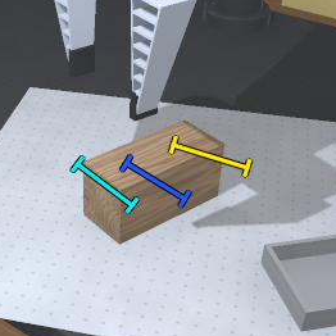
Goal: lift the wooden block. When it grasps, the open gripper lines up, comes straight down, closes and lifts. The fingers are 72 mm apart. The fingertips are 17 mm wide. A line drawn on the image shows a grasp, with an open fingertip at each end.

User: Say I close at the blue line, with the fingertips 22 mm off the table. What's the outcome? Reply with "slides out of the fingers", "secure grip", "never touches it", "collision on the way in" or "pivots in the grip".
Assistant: secure grip
